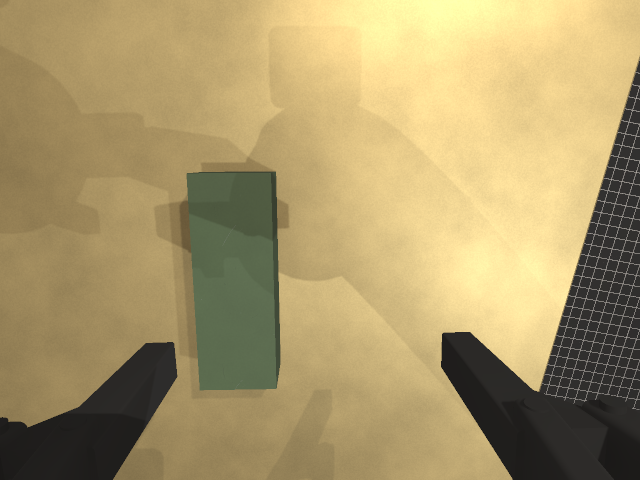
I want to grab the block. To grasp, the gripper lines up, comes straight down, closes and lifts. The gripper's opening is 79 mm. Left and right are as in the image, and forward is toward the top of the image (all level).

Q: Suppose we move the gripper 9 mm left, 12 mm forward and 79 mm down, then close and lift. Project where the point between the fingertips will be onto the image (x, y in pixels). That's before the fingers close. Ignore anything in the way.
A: (290, 257)

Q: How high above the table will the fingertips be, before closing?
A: 25 mm

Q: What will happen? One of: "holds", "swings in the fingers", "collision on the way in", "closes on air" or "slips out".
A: collision on the way in

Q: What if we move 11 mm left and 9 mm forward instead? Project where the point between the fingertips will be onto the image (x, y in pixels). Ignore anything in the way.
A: (272, 326)

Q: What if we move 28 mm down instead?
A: (309, 321)

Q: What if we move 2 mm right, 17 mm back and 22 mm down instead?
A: (314, 371)

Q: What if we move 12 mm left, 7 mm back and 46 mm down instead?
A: (280, 319)
